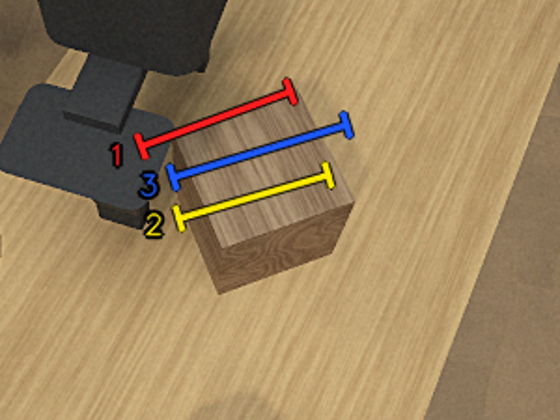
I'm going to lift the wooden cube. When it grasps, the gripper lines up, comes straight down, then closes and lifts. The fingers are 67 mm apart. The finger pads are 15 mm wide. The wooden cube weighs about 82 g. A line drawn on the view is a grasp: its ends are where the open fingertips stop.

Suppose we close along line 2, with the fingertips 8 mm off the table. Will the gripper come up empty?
No
